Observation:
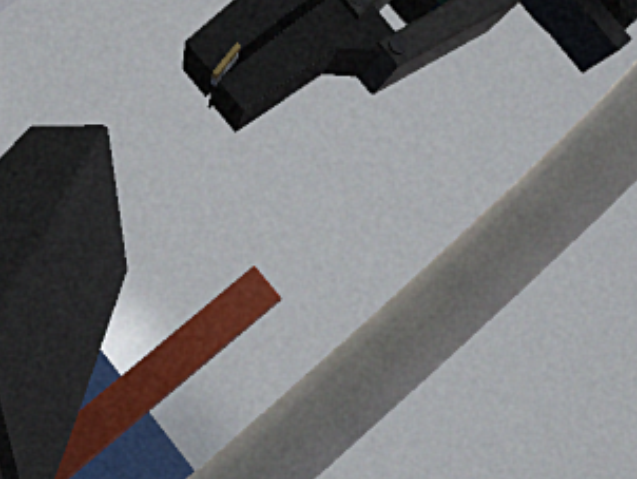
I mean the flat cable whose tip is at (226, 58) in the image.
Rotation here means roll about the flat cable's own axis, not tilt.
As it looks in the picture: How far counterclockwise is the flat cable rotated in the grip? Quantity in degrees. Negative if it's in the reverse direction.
12.6

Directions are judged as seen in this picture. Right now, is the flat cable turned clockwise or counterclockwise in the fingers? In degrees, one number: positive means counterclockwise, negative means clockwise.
12.6
